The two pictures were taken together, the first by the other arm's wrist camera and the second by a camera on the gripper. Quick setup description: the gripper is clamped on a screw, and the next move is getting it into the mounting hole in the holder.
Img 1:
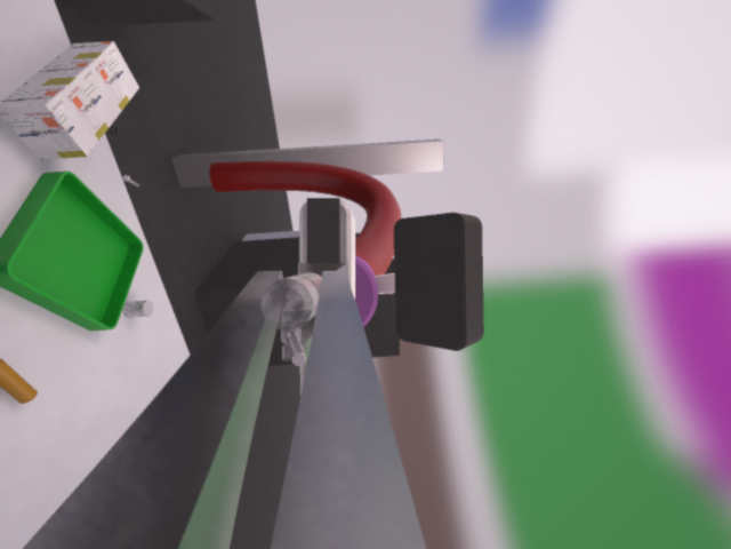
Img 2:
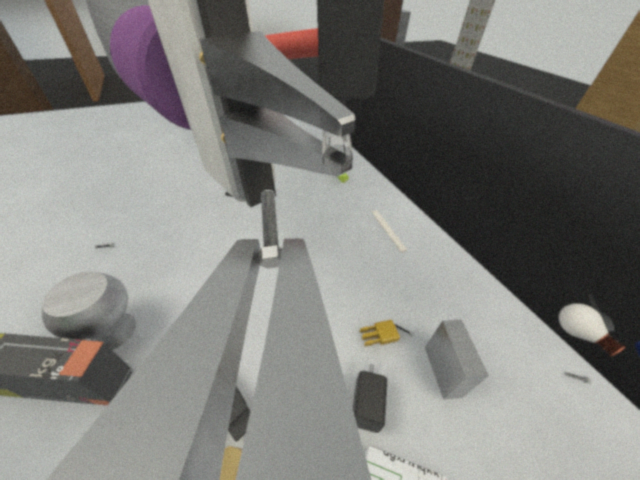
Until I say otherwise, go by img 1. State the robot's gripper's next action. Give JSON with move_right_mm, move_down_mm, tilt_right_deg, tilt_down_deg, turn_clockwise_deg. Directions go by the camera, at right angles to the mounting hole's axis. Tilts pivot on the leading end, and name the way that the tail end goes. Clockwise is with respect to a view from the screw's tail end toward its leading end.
{"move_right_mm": 4.9, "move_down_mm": -20.2, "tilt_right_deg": 20, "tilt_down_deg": 8, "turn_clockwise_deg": 0}
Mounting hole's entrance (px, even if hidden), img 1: (309, 291)
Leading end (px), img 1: (299, 359)
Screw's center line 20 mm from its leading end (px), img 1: (290, 334)
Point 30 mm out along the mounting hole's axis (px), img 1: (325, 282)
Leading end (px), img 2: (267, 193)
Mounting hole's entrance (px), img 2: (337, 159)
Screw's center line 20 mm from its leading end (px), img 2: (271, 257)
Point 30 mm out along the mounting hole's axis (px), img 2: (342, 223)
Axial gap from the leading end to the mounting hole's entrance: 11 mm
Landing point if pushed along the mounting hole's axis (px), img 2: (272, 174)
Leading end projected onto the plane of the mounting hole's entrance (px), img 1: (290, 372)
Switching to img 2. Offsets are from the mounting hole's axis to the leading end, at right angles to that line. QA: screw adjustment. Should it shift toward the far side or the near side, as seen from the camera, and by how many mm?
Near side, 8 mm
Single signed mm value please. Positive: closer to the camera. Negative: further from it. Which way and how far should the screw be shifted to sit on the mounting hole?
8
